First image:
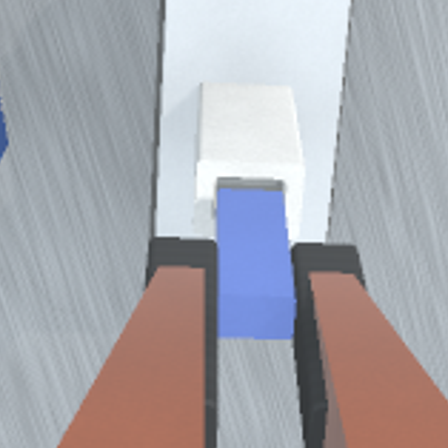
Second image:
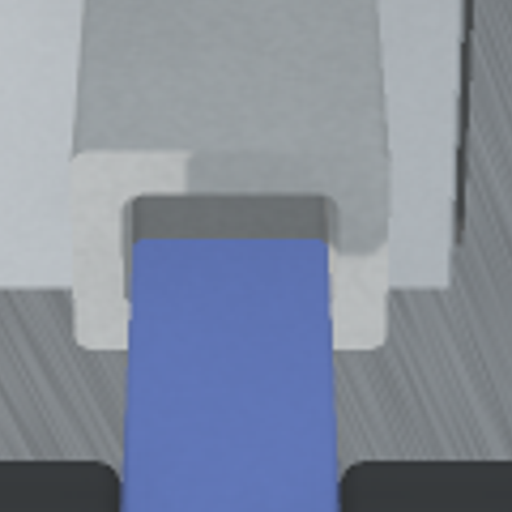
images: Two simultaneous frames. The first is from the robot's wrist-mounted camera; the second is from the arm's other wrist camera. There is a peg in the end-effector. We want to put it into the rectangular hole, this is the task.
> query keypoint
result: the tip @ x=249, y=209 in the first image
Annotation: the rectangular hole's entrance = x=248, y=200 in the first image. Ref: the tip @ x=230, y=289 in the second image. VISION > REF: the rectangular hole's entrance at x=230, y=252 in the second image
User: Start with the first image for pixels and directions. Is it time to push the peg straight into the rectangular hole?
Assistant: Yes. It's lined up and straight, so guide it straight in.
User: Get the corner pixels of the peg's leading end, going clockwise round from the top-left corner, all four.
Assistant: x=217, y=188, x=283, y=191, x=280, y=229, x=214, y=226
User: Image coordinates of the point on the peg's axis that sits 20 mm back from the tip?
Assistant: x=252, y=268
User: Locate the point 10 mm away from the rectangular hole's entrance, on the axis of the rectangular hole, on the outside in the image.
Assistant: x=250, y=228
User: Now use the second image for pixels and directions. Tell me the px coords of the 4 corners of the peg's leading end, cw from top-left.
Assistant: x=132, y=239, x=328, y=239, x=326, y=338, x=133, y=338
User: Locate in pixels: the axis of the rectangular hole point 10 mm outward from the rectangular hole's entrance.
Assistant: x=230, y=369
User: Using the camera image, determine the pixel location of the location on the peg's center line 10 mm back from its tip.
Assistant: x=230, y=410
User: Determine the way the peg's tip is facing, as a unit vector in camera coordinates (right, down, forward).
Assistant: [0.00, -0.43, 0.91]
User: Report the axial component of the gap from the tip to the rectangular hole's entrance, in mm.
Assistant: 3.2
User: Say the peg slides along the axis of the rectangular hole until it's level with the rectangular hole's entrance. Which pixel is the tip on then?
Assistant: x=230, y=253
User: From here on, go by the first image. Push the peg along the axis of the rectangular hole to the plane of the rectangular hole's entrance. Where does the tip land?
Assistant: x=248, y=200
